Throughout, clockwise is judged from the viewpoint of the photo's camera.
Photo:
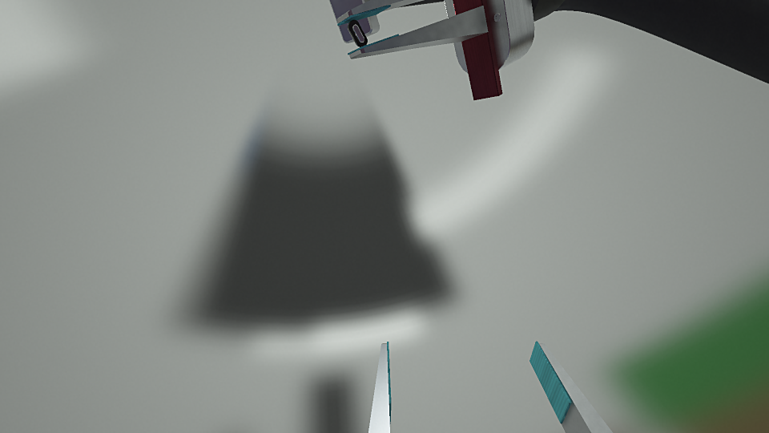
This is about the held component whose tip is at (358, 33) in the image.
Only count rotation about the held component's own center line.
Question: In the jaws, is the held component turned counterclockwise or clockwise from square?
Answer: Counterclockwise
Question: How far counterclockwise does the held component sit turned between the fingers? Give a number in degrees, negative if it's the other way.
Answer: 12
